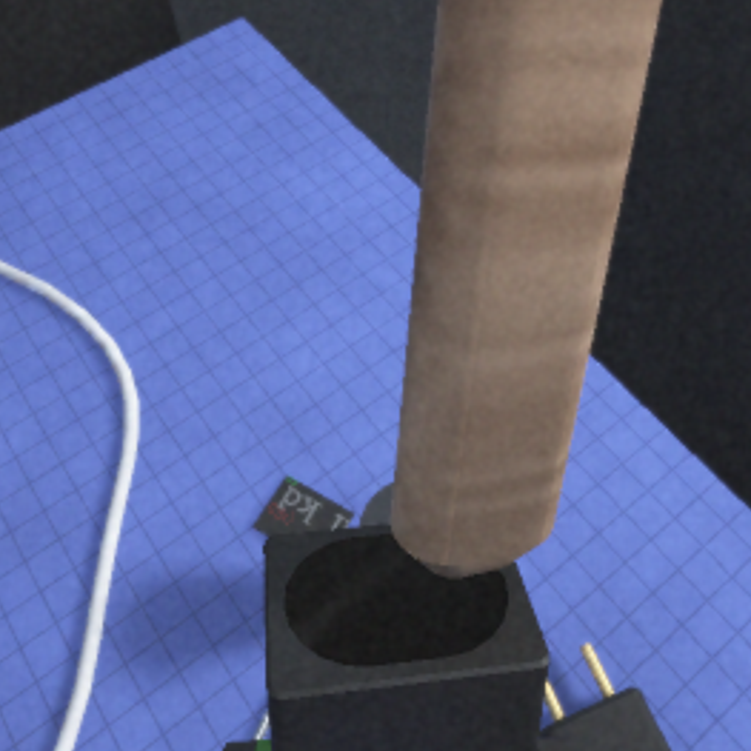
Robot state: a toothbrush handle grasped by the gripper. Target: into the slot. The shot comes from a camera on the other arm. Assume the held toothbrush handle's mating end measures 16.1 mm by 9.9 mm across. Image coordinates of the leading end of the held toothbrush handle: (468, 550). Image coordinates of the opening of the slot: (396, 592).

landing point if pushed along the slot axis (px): (466, 577)
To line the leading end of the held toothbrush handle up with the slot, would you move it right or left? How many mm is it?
left, 6.7 mm
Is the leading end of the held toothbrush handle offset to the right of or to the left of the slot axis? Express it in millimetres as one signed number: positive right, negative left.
+6.7
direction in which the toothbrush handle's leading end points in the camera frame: [-0.07, 0.90, 0.44]
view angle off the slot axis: 42 degrees
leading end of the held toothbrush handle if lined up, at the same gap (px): (397, 565)
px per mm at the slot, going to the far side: 8.3
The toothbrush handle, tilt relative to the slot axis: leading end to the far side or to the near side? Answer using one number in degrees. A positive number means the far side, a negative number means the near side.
-1
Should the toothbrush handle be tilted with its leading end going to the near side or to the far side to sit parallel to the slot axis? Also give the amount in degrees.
far side, 1 degree
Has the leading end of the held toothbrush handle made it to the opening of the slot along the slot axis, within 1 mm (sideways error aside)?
no
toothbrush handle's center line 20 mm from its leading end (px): (493, 377)
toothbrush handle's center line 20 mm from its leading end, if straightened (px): (480, 378)
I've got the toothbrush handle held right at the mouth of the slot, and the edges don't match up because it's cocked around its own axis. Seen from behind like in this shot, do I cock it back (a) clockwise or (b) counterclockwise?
a
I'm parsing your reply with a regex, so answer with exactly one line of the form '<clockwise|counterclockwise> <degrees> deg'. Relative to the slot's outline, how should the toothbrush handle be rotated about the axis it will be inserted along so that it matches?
clockwise 11 deg
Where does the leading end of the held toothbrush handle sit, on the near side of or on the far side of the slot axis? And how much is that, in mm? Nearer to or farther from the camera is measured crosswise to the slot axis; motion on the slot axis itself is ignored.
far side, 2.6 mm
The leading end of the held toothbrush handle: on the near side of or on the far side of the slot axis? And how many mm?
far side, 2.6 mm
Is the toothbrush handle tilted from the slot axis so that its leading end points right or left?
left
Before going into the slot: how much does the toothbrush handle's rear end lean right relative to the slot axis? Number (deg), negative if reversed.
+3
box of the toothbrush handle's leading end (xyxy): [420, 524, 515, 578]
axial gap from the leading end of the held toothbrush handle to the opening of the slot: 3.6 mm
